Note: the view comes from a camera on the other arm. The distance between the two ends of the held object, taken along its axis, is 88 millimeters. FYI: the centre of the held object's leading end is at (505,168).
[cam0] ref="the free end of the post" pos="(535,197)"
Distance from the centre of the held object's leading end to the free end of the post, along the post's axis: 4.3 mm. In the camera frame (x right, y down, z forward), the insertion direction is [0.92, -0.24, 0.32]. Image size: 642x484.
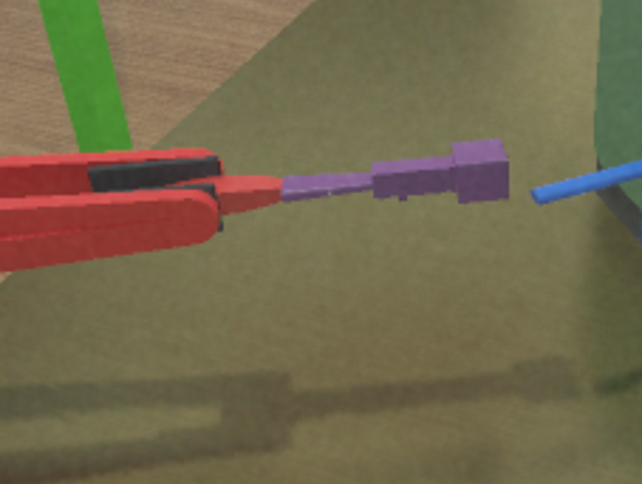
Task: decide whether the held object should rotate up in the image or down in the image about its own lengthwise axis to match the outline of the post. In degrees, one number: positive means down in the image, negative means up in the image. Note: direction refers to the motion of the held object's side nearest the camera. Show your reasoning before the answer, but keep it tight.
Across its leading end, its midline runs from (504,148) to (505,188)
Matched to the post, that would run from (504,150) to (505,186)
So it's rolled about 9° up in the image
Answer: 9

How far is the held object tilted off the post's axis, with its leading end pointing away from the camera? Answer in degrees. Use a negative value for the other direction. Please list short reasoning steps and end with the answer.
If it were straight, the held object would be seen about 70° from end-on
It's seen about 83° from end-on
Its tail end leans 83 - 70 = 13° farther from the camera, so its leading end points closer to the camera
Answer: -13

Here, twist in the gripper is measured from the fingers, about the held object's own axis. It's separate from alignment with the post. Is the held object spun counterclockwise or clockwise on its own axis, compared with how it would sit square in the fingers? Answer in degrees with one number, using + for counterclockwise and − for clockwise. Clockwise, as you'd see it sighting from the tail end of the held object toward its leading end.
7

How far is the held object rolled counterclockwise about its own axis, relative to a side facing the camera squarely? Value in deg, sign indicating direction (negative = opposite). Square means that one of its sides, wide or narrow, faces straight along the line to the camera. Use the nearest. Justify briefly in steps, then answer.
Across its leading end, its midline runs from (504,148) to (505,188)
Square to the camera, that would run from (503,146) to (507,190)
So it's rolled about 26° clockwise
Answer: -26
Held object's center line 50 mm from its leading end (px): (305,187)
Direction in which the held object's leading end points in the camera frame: [0.99, -0.10, 0.10]
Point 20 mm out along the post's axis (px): (461,217)
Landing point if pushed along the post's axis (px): (520,164)
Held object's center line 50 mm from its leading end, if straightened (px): (313,217)
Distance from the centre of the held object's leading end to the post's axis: 9.8 mm
